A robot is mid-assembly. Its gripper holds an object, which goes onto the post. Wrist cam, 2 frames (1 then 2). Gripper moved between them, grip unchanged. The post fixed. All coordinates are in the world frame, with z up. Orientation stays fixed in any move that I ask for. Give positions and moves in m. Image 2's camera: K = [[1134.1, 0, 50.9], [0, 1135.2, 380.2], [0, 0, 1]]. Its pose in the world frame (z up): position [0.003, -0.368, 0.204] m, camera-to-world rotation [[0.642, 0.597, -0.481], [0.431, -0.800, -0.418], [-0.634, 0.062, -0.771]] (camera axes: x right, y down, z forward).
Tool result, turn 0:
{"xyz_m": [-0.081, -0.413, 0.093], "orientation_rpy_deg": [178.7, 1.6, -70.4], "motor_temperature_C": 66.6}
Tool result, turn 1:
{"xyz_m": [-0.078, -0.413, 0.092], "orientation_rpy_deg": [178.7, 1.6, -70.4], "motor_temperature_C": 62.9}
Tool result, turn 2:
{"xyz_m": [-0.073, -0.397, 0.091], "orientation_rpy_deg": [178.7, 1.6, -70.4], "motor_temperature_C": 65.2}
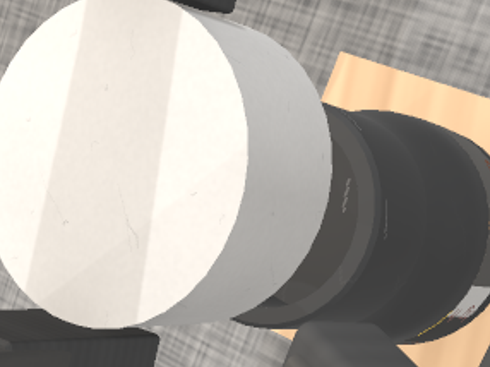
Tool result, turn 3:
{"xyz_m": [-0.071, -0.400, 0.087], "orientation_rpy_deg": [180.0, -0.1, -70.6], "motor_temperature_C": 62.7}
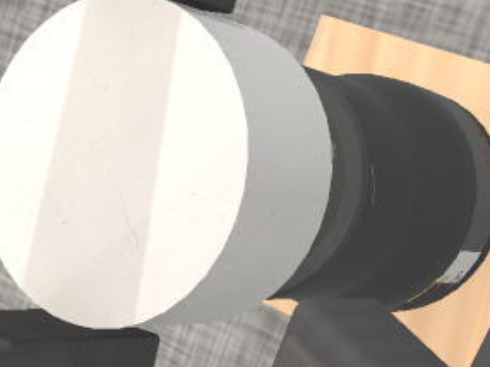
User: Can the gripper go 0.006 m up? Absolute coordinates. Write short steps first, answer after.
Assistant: Now at [-0.071, -0.400, 0.087]
Move by [0.000, 0.000, 0.006]
x: -0.071 + 0.000 = -0.071
y: -0.400 + 0.000 = -0.400
z: 0.087 + 0.006 = 0.093
Answer: [-0.071, -0.400, 0.093]

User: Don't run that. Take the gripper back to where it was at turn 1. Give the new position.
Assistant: [-0.078, -0.413, 0.092]

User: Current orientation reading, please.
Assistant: [180.0, -0.1, -70.6]

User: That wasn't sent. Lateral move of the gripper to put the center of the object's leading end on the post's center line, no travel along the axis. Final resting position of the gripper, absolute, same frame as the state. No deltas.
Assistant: [-0.072, -0.400, 0.087]
